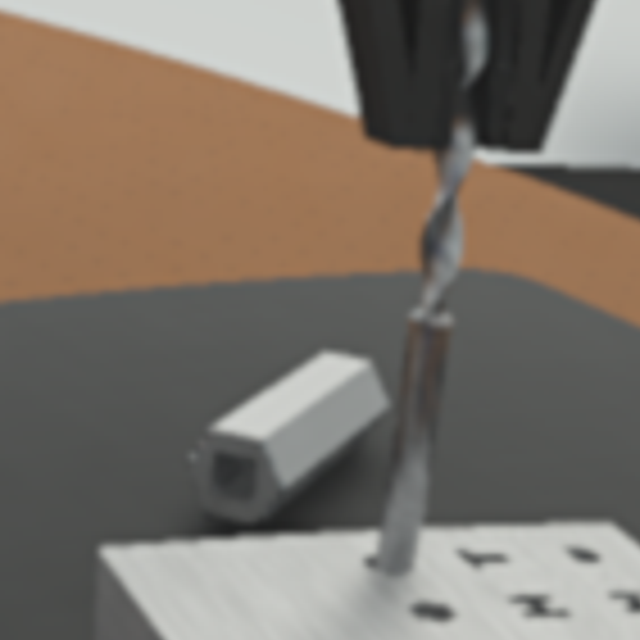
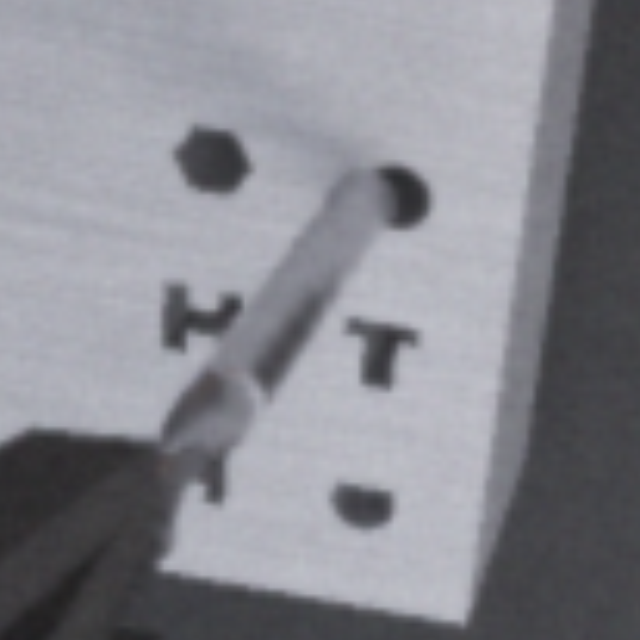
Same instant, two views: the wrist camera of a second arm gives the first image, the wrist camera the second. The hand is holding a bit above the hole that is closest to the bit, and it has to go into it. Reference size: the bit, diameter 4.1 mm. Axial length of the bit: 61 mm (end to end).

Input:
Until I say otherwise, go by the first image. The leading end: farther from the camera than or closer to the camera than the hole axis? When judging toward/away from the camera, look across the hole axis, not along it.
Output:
closer
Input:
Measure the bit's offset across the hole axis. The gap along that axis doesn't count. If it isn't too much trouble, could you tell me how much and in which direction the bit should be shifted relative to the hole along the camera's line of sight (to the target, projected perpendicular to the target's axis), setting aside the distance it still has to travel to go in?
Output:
1.5 mm away from the camera
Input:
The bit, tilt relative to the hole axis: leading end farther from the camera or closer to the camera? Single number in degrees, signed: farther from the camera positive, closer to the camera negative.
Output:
1
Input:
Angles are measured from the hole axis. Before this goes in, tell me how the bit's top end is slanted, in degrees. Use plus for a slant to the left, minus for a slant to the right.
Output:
-2°
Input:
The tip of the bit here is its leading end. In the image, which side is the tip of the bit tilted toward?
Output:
Left
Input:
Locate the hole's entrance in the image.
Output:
(384, 563)
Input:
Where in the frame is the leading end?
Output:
(394, 568)
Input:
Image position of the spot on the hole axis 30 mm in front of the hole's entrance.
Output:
(414, 282)
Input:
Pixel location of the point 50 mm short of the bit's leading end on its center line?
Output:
(460, 87)
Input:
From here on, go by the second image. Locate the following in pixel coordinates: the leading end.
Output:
(366, 196)
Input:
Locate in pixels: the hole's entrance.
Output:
(396, 197)
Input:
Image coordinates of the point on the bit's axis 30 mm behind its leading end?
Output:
(206, 427)
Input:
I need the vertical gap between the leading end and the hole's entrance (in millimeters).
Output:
0.2 mm
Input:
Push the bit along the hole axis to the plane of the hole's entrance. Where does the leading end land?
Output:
(367, 195)
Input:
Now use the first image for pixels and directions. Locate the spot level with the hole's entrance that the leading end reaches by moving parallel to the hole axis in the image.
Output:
(393, 570)
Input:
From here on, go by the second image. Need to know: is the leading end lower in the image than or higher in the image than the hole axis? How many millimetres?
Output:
higher, 0.2 mm
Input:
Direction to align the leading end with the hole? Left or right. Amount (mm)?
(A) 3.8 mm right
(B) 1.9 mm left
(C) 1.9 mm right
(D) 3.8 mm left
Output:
C
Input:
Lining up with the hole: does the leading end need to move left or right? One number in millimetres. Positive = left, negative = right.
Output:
-1.9
